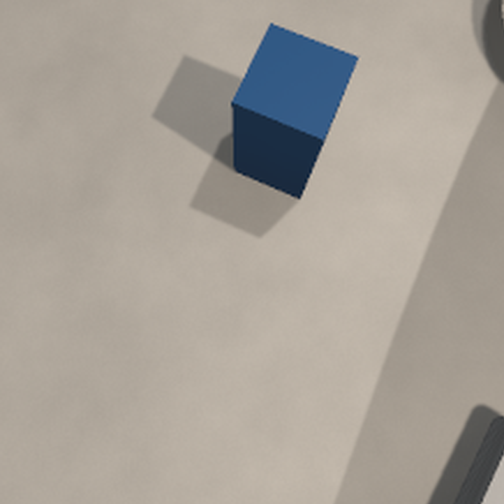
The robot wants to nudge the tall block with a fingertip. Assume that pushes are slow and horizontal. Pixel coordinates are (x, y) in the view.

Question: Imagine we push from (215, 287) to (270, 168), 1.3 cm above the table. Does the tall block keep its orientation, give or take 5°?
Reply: Yes.
